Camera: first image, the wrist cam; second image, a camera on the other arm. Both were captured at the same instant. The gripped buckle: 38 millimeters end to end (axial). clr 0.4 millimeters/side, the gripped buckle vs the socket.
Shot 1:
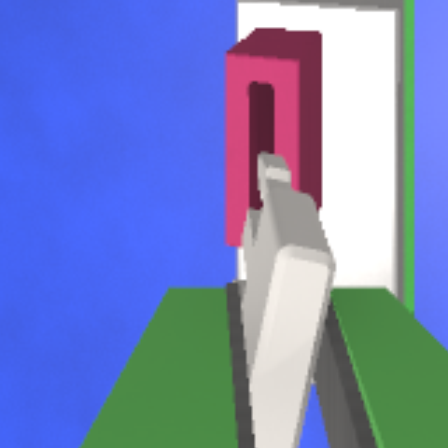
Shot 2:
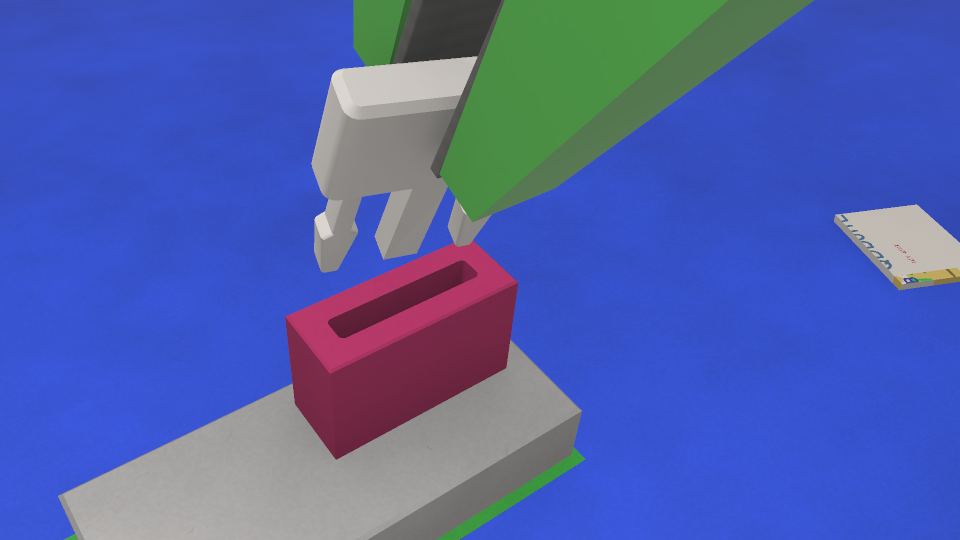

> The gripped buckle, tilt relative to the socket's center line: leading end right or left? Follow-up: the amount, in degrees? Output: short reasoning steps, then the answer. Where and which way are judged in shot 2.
Leading end at (394, 246)
30 mm back along its center line: (447, 121)
If it were straight, that would be at (396, 69)
The difference has a component of 51.4 px right
At about 8.05 px/mm, that's 51.4 / 8.05 = 6.4 mm
Its rear end leans asin(6.4 / 30) = 12° that way, so its leading end points left
Final answer: 12° left
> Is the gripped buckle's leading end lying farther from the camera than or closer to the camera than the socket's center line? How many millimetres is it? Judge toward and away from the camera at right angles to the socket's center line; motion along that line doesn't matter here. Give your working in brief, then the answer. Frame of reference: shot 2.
Shot 2: leading end at (394, 246), socket at (405, 297)
Shot 1: leading end at (256, 225), socket at (261, 155)
Let g be the gap along the axis, d the offset away from shot 2's camera, and s the offset to the right in shot 2
s ≈ -1.8 mm
In shot 2 it looks 7.6 mm out along the axis: 0.71 g + 0.71 d + 0.01 s = 7.6
In shot 1 it looks 5.9 mm across the axis (right is positive): -1.0 d + 0.01 s = 5.9
Solving: g = 16.6 mm, d = -5.9 mm
Final answer: 5.9 mm closer
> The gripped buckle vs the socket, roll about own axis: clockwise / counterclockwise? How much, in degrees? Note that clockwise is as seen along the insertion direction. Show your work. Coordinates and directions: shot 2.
Across its leading end, its midline runs from (317, 261) to (466, 233)
Matched to the socket, that would run from (324, 275) to (459, 220)
So it's rolled about 12° clockwise
Final answer: 12° clockwise
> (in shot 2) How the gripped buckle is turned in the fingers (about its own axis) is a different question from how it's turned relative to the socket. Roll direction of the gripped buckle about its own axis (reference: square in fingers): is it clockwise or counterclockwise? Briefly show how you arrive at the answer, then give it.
Across its leading end, its midline runs from (317, 261) to (466, 233)
Square in the fingers, that would run from (324, 275) to (459, 220)
So it's rolled about 12° clockwise
Final answer: Clockwise
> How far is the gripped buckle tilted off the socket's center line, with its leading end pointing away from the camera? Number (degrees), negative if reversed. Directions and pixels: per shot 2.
17
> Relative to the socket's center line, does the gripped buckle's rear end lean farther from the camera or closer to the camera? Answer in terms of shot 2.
Closer
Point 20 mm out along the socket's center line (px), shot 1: (228, 202)
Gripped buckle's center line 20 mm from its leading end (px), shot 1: (268, 293)
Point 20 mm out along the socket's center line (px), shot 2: (407, 204)
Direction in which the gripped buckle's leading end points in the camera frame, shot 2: [-0.29, 0.49, 0.82]
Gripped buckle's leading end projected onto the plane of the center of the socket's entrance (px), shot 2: (394, 322)
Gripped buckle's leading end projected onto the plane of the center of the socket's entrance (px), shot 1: (281, 183)
